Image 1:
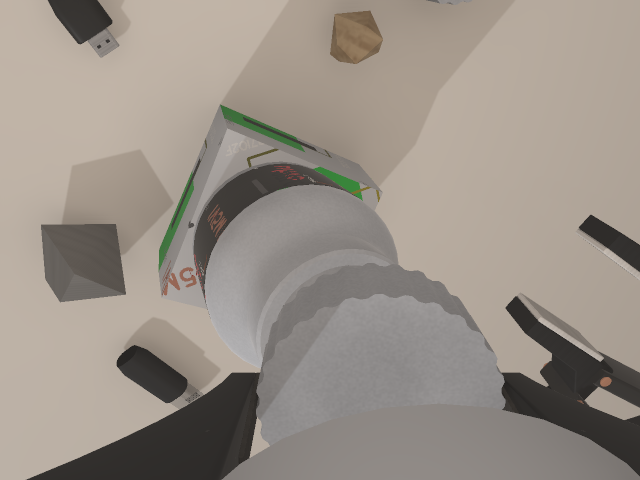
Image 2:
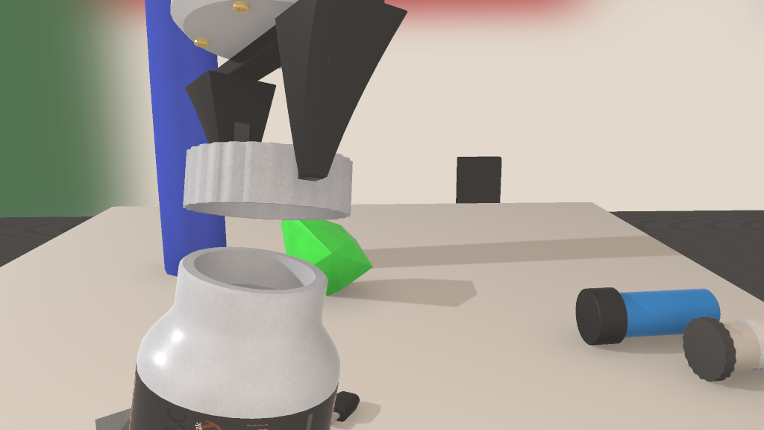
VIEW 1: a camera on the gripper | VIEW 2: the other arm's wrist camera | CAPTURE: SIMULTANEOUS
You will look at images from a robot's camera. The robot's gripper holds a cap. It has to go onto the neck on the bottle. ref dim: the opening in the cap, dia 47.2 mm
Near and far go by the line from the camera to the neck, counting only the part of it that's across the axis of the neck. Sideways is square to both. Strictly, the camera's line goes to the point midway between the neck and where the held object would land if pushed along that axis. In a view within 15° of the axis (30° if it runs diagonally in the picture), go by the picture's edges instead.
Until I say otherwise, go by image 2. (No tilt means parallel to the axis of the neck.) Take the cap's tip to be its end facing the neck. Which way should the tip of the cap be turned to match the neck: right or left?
Left
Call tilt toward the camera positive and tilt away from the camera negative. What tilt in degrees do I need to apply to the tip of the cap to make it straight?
-19°
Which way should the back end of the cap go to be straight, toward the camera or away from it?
Toward the camera, by 19°.
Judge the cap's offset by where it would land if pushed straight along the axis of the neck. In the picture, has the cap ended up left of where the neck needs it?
No
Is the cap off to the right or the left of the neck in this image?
The right
